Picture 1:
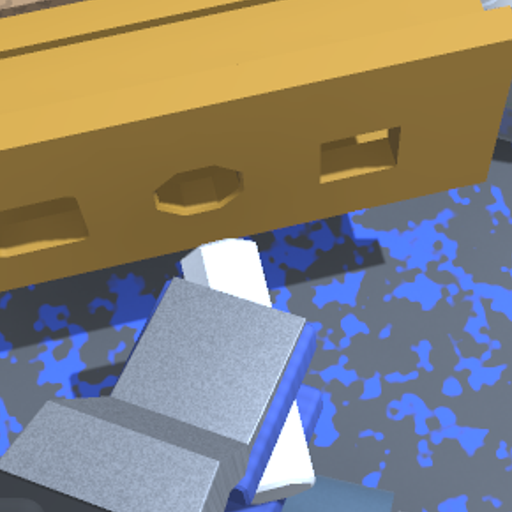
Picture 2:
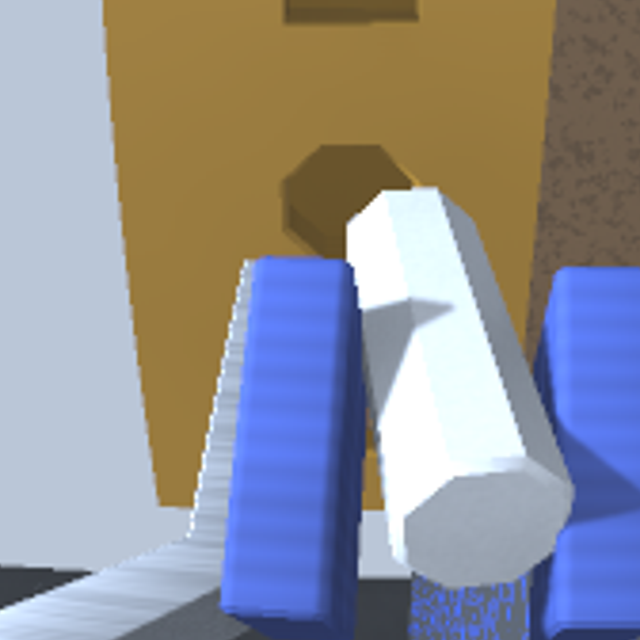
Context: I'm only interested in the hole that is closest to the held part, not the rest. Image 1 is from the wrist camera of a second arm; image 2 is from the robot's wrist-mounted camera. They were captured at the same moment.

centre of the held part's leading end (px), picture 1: (218, 253)
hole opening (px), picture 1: (199, 191)
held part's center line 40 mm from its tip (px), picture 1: (274, 484)
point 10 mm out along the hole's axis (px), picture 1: (211, 243)
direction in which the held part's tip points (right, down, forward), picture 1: [-0.24, -0.91, 0.34]
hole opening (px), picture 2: (350, 207)
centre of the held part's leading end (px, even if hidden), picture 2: (409, 242)
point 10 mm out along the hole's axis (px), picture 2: (350, 253)
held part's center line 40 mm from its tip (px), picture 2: (480, 516)
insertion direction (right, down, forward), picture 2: [-0.07, -0.45, 0.89]
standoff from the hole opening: 9.1 mm
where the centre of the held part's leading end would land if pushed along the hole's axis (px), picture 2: (405, 200)
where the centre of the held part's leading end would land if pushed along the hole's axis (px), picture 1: (207, 206)
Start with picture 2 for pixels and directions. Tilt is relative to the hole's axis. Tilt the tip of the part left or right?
Right
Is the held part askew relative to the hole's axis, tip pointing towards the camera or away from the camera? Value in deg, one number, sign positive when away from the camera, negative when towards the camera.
0
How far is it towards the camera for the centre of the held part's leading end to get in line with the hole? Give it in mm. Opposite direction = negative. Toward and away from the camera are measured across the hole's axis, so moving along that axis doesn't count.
-0.5
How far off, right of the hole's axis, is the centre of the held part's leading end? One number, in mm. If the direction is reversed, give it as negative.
6.0
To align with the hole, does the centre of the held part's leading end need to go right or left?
left
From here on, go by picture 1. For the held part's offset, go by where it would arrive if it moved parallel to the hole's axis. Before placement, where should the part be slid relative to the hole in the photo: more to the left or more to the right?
It should be slid more to the left.
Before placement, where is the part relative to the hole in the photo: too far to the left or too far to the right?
It's too far to the right.
